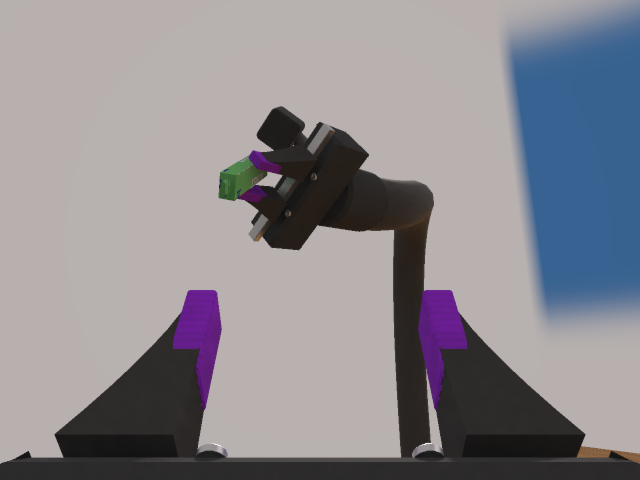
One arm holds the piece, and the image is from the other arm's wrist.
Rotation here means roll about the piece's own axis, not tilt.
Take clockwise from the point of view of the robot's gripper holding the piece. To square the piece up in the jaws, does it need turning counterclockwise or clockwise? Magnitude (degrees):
27° counterclockwise
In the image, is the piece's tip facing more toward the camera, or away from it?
Toward
